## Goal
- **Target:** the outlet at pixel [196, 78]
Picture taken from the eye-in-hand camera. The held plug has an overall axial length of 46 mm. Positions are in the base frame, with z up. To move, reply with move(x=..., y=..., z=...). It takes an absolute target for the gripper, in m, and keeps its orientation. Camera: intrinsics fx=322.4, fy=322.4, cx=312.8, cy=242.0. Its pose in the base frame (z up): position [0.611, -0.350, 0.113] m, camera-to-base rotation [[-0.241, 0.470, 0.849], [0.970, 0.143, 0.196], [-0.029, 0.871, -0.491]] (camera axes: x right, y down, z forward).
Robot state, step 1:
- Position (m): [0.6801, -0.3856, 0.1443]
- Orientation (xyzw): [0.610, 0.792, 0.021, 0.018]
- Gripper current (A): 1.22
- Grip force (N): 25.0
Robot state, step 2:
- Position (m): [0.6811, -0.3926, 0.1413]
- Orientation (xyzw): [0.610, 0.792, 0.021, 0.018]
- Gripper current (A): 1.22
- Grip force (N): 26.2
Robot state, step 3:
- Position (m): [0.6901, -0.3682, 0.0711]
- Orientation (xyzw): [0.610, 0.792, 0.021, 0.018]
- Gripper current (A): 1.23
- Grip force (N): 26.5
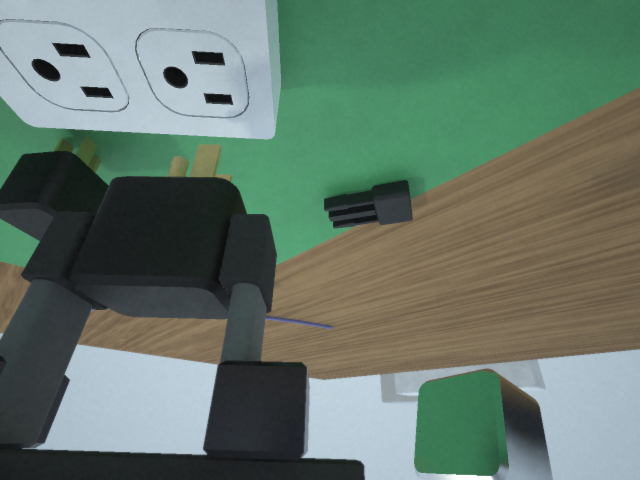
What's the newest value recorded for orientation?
[0.610, 0.792, 0.021, 0.018]
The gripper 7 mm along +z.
move(x=0.6901, y=-0.3682, z=0.0781)
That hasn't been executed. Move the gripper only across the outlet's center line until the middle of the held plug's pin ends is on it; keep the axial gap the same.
move(x=0.6748, y=-0.3717, z=0.0711)
